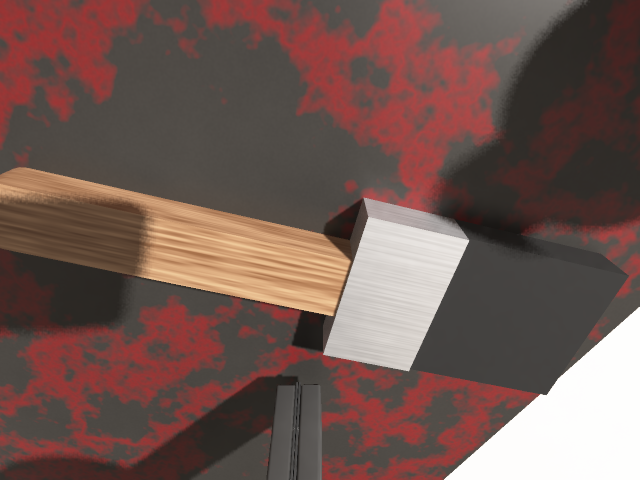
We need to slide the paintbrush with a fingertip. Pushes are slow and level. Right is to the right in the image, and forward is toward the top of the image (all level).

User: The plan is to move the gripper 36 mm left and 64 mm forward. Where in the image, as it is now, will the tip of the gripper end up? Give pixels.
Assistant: (153, 214)

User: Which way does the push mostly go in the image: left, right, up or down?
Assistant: up

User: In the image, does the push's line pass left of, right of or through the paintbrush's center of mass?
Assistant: Left of it

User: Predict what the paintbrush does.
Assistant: It slides, and turns clockwise by about 15° (seen from above).
